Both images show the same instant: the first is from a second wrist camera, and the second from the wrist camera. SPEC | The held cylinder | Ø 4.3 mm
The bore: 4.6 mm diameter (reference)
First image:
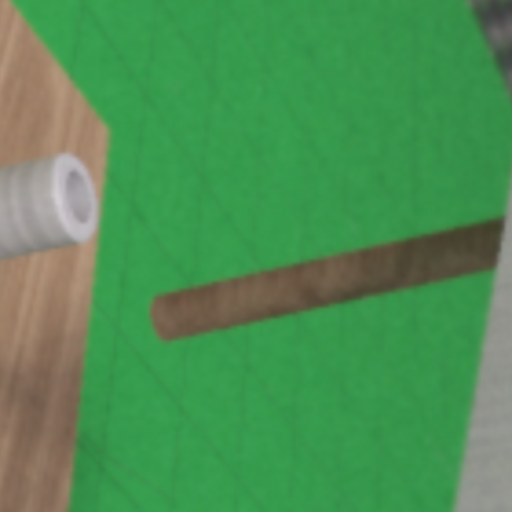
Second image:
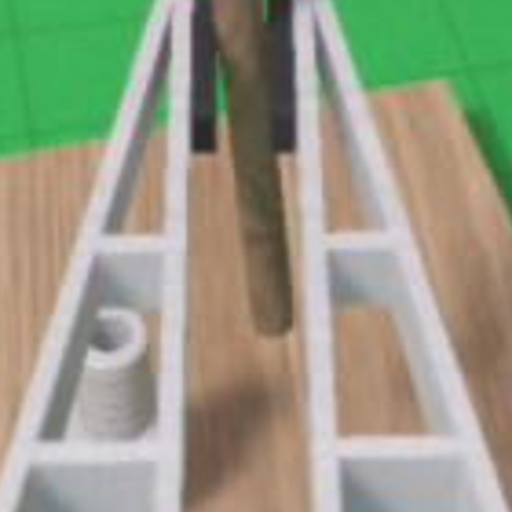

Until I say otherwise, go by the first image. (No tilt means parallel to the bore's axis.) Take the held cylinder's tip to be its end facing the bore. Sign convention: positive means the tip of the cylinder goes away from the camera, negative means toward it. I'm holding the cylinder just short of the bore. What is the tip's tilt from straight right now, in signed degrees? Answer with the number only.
5

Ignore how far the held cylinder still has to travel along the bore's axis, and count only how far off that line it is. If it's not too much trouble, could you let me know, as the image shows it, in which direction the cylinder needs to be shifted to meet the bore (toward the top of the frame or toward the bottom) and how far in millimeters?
Toward the top of the frame, 11.8 mm

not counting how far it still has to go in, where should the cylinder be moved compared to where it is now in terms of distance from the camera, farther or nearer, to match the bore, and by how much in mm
nearer, 10.9 mm
